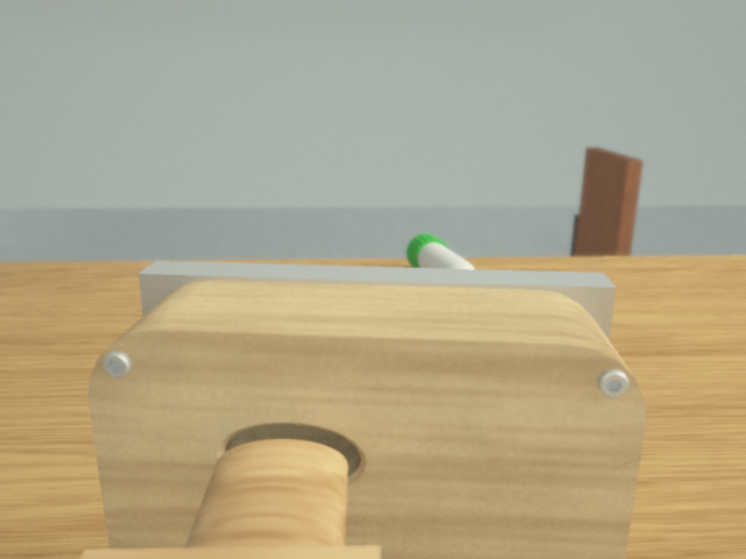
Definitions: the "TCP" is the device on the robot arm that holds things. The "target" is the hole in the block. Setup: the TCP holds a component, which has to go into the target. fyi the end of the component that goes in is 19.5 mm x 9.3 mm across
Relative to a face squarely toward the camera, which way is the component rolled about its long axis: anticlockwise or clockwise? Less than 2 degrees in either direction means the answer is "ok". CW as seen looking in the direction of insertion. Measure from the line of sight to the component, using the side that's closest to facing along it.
Anticlockwise
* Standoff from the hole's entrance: 2.2 mm
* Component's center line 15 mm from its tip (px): (268, 532)
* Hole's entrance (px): (291, 459)
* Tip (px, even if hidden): (282, 464)
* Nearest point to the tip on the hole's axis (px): (288, 467)
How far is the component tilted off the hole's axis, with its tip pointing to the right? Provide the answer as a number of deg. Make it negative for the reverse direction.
-5
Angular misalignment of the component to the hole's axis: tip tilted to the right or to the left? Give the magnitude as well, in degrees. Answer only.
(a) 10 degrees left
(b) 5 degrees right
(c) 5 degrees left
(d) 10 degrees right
c
